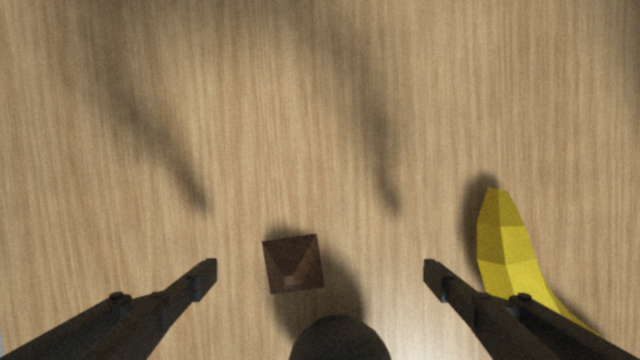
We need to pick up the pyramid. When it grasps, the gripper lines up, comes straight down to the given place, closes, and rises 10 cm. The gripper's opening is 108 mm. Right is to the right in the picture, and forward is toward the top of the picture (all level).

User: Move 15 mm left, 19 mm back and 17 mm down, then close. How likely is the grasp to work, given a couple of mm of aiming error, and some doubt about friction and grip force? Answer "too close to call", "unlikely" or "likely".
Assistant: too close to call

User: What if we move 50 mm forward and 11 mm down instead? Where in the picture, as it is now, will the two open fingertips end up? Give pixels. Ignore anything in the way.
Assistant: (222, 174) and (418, 174)

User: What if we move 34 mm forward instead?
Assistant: (216, 205) and (424, 205)

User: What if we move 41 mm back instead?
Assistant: (219, 344) and (420, 344)
